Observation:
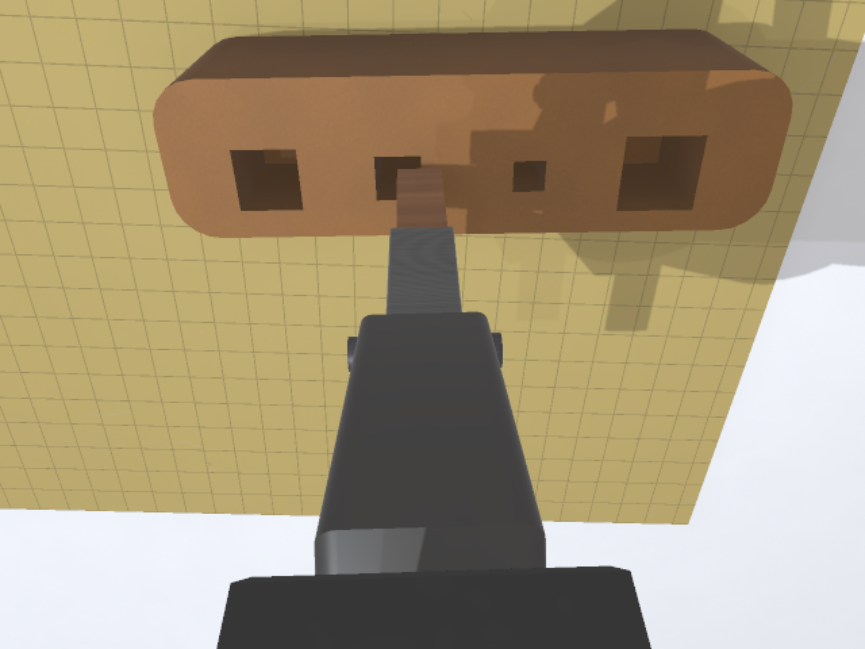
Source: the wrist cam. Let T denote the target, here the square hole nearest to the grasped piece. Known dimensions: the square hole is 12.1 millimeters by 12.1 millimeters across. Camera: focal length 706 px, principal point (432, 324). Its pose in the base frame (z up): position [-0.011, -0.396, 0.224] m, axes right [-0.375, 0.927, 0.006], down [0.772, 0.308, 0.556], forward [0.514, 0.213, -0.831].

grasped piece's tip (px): (419, 188)
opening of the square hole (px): (398, 178)
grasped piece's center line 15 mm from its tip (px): (421, 215)
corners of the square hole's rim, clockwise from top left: (373, 157), (420, 156), (421, 199), (376, 200)
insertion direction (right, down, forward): [-0.01, -0.56, 0.83]
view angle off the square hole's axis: 22 degrees
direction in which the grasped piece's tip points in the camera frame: [-0.04, -0.60, 0.80]
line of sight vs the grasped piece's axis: 26 degrees
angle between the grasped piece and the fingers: 3 degrees
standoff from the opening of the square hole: 2.5 mm
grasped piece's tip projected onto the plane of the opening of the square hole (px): (419, 185)
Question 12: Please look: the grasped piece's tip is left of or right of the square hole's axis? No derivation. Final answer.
right
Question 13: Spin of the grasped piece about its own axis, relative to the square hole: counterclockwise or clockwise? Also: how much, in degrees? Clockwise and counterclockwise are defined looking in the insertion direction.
0 degrees
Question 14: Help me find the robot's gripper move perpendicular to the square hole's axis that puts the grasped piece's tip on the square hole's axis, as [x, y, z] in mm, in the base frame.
[0.5, -5.9, 0.0]
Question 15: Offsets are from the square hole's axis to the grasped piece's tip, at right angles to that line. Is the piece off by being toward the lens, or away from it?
Away from the lens, 1.4 mm.
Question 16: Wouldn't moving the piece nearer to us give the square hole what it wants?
Yes
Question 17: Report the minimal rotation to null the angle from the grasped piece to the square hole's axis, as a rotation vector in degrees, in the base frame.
[3, -2, 0]
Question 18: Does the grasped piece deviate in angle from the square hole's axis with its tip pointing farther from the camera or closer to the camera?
closer
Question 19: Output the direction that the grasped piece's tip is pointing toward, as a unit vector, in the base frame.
[-0.03, -0.05, -1.00]
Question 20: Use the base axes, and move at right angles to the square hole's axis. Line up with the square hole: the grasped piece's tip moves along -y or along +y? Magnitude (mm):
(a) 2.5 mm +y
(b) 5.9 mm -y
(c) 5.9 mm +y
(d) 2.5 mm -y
b
